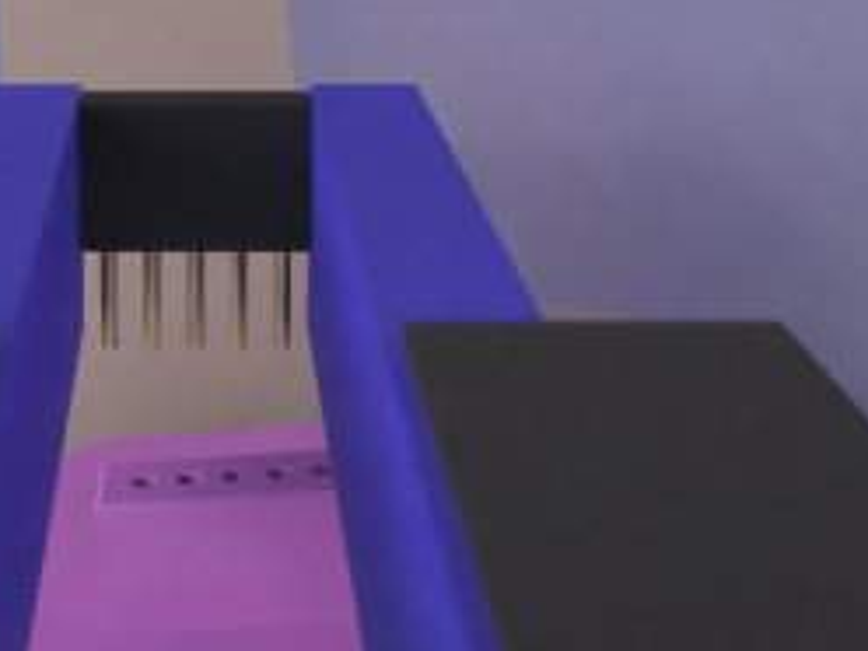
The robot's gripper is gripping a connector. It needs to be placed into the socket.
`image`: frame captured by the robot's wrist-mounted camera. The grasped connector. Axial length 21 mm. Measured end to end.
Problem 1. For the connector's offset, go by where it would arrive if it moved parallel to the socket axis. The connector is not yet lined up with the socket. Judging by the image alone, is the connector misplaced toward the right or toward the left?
Toward the left

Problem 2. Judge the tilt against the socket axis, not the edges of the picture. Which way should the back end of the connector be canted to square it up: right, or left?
It should be canted left.

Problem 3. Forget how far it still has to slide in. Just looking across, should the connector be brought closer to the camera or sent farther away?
closer

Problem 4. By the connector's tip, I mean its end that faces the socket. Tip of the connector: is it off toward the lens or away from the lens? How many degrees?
Toward the lens, 2.0°

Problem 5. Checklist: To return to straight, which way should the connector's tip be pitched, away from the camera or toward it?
The tip should be pitched 2.0° away from the camera.

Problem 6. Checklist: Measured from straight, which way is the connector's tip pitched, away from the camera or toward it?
The tip is pitched 2.0° toward the camera.
